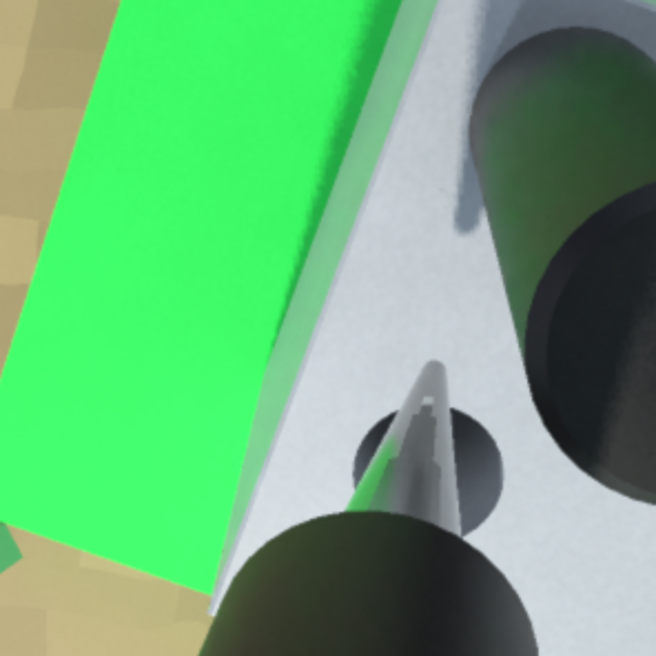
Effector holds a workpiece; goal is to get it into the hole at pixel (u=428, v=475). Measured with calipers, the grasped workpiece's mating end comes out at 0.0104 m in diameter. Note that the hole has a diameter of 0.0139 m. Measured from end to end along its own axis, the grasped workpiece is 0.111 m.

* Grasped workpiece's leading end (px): (434, 372)
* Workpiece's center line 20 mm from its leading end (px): (415, 459)
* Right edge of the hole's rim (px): (503, 471)
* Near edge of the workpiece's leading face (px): (433, 360)
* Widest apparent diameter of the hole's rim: 151 px
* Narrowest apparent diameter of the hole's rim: 139 px
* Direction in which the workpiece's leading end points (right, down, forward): [0.16, -0.26, 0.95]
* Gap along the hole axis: 0.0113 m
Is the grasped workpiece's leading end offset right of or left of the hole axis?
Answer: Right
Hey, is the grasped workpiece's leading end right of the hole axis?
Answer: Yes
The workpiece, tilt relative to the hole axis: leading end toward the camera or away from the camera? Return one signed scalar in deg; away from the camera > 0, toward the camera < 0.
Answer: +1
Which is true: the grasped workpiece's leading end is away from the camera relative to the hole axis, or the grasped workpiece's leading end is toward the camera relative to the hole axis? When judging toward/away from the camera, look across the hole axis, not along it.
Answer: Toward
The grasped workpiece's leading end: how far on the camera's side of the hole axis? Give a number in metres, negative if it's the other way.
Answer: +0.0138
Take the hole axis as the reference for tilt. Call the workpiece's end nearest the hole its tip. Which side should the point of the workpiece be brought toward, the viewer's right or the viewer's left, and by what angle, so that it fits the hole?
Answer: The viewer's left, 5°
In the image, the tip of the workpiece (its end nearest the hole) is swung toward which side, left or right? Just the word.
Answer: right
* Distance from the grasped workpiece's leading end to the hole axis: 0.0138 m
